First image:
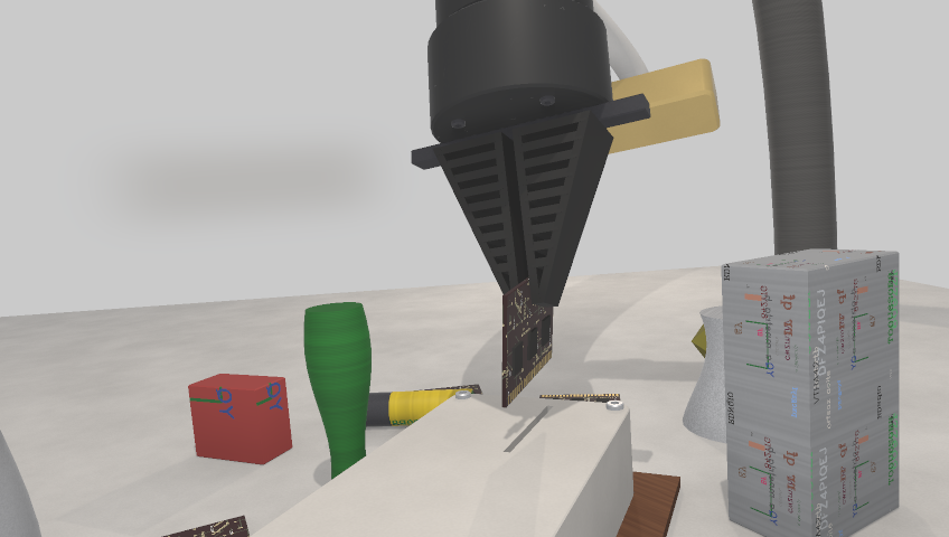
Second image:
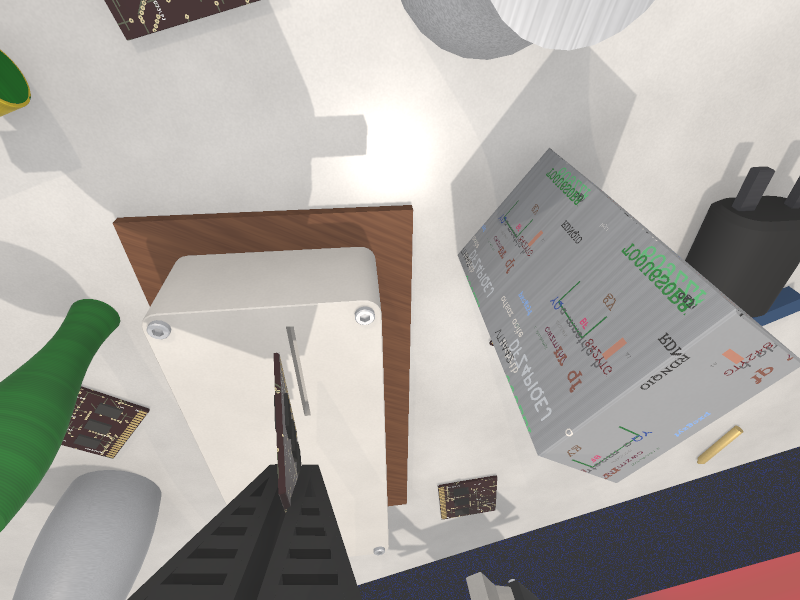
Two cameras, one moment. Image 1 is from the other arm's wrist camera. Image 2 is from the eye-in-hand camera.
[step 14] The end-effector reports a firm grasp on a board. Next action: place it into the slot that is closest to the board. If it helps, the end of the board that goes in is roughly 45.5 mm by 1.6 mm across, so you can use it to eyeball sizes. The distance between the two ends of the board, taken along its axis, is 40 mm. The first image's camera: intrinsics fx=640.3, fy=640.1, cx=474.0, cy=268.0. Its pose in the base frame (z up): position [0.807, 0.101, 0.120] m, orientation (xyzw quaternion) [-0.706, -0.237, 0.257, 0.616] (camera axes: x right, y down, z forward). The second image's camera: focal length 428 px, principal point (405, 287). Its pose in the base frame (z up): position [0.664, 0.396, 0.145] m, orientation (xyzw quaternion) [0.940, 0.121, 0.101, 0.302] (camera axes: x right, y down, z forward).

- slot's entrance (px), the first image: (530, 426)
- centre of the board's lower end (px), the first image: (528, 380)
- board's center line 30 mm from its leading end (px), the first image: (530, 302)
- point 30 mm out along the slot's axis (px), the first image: (525, 344)
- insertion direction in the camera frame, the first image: [0.07, 0.99, 0.11]
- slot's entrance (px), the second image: (299, 375)
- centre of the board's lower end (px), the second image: (286, 396)
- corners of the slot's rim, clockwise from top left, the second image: (285, 326), (293, 326), (310, 415), (304, 416)
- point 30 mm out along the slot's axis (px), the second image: (291, 450)
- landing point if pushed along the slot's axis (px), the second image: (291, 362)
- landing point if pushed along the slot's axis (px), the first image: (531, 420)
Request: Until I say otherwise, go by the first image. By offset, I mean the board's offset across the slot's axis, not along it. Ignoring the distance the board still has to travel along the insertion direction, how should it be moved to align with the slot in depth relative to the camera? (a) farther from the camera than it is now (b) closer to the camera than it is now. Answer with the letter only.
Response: b
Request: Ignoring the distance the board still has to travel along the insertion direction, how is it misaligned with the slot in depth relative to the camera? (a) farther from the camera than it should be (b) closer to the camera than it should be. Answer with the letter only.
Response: a
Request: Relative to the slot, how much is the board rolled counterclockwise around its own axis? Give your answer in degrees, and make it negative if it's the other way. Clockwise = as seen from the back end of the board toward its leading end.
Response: -2
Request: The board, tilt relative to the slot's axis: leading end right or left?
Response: left
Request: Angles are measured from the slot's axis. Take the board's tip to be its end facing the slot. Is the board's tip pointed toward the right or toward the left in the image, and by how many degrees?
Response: Toward the left, 4°
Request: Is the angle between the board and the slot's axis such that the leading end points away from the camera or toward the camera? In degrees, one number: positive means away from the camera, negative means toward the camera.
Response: 9
